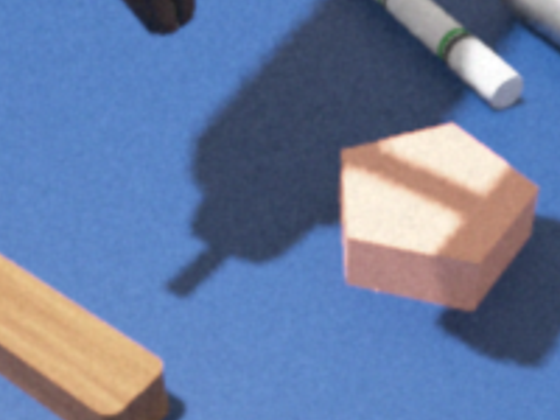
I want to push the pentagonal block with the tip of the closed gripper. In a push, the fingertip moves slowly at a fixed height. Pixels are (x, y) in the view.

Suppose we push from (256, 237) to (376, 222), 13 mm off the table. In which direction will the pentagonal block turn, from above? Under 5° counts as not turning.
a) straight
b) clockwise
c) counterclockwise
a
